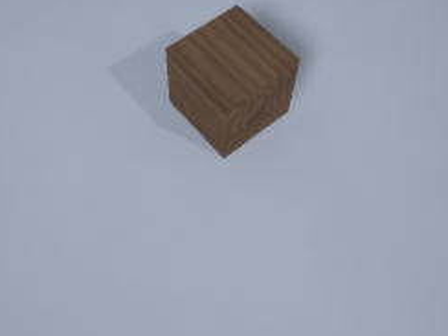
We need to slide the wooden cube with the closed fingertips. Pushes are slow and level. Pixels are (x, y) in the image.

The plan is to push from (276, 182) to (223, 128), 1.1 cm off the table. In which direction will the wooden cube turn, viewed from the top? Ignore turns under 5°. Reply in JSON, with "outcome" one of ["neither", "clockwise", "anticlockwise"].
{"outcome": "clockwise"}
